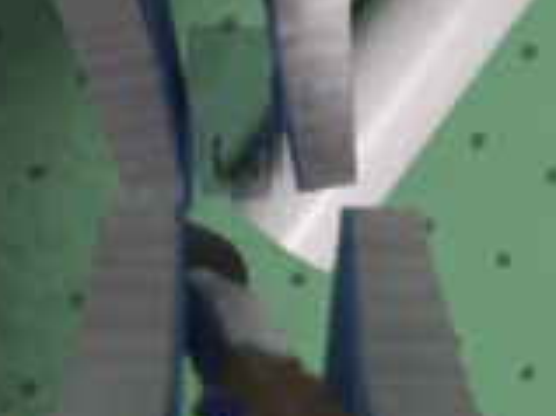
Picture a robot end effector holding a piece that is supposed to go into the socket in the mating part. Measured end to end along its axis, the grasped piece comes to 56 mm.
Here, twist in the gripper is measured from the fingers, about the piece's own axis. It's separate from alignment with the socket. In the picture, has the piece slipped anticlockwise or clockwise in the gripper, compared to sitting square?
clockwise
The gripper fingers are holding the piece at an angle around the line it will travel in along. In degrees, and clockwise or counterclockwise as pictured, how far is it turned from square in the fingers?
26.0 degrees, clockwise
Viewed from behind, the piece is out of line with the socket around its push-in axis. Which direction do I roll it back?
Counterclockwise
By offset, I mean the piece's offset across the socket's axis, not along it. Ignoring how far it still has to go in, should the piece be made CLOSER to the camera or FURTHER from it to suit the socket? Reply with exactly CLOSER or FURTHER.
CLOSER
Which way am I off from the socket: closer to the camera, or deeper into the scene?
Deeper into the scene.
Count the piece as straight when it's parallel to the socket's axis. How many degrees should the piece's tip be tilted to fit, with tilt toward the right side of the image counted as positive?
12.4°
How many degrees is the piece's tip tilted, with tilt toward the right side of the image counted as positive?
-12.4°
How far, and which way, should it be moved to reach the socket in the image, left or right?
7.6 mm right
